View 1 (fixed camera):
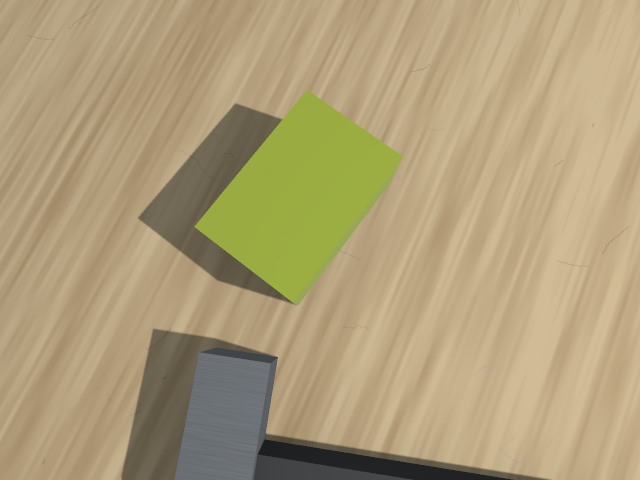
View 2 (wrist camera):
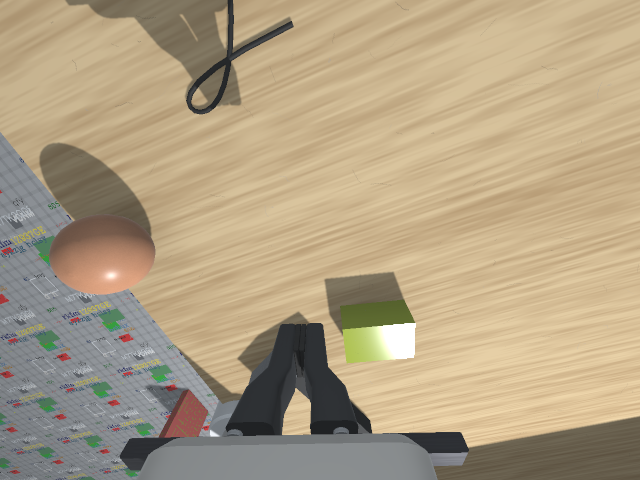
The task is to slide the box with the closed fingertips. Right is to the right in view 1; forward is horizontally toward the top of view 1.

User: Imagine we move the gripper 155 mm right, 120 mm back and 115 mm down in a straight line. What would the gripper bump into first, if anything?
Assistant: The hammer
